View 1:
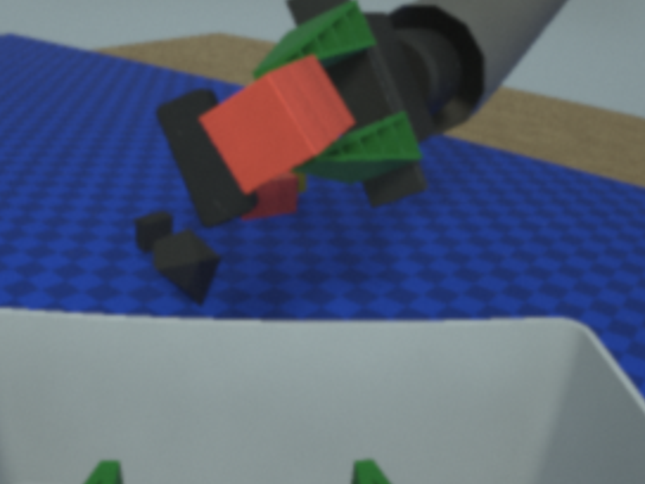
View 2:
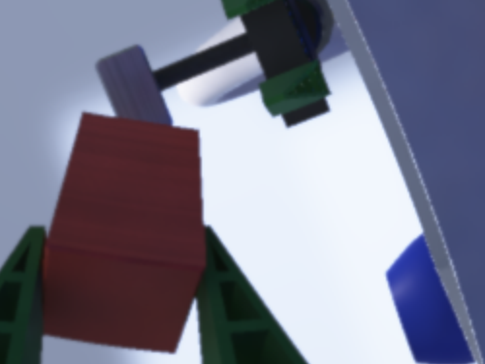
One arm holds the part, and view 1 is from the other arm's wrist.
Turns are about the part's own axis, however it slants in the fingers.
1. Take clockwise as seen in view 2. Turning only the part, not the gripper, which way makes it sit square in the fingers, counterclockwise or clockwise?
counterclockwise
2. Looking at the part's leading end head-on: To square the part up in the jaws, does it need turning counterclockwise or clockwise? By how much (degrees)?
clockwise, 7 degrees
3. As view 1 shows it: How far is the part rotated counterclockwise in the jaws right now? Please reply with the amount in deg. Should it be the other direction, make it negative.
7
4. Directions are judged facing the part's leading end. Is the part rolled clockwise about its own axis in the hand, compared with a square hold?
no
